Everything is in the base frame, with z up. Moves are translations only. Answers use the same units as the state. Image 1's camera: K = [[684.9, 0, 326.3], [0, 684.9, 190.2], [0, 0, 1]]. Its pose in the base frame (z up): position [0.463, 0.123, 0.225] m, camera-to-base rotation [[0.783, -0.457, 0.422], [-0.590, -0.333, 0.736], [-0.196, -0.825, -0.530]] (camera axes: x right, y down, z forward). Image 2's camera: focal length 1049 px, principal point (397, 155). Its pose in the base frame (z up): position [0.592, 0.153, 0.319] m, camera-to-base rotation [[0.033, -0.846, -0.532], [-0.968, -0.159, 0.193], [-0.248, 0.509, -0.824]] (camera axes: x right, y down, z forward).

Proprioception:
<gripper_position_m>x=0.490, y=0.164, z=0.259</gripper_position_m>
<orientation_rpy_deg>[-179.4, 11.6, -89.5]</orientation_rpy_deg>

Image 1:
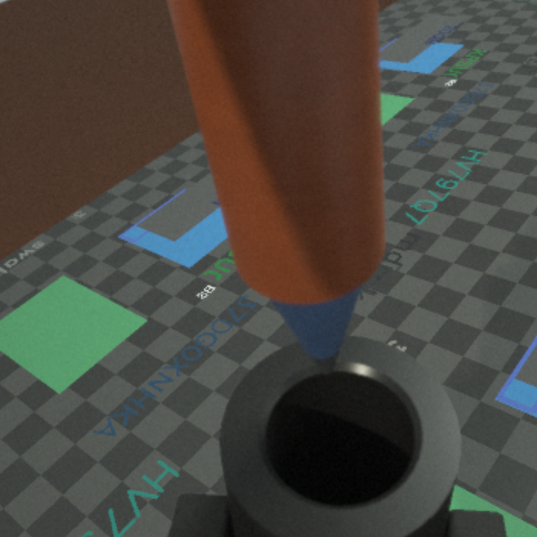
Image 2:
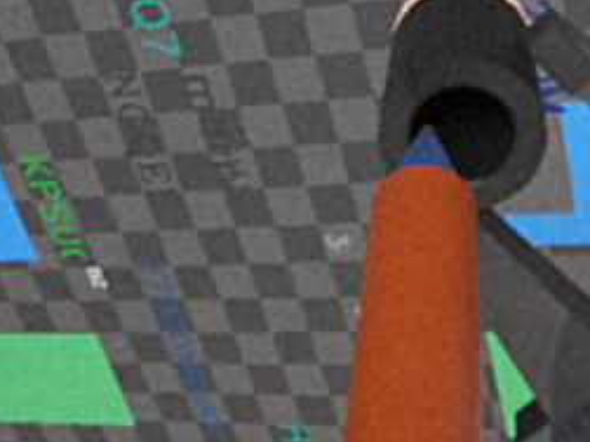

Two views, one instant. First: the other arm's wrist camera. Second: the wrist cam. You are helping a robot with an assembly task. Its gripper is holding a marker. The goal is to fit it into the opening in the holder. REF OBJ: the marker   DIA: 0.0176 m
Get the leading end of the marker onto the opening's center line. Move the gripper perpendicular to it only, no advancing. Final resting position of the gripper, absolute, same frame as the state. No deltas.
x=0.487, y=0.157, z=0.258
